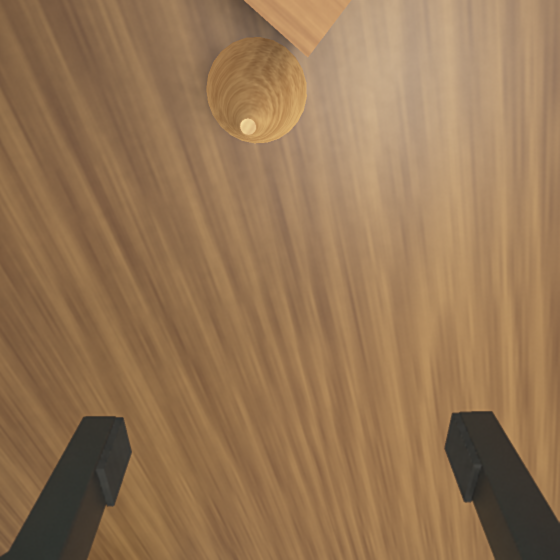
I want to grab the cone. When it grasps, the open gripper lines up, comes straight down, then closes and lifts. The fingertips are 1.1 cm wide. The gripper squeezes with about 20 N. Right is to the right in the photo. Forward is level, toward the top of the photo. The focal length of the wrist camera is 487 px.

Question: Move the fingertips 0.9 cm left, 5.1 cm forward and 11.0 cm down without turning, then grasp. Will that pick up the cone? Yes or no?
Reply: Yes

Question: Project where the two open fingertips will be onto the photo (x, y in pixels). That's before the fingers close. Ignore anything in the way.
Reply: [164, 104] and [358, 100]

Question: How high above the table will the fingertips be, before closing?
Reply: 4.3 cm

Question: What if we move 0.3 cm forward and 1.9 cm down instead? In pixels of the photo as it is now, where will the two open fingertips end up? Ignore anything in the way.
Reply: [146, 369] and [427, 366]

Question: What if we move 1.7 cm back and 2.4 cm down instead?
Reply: [160, 410] and [411, 407]

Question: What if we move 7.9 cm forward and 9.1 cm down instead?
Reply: [169, 18] and [402, 13]

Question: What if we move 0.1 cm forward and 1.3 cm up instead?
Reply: [109, 480] and [468, 475]

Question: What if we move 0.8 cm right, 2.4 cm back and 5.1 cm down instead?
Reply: [203, 368] and [414, 365]

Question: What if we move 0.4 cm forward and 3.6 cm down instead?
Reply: [160, 325] and [411, 322]
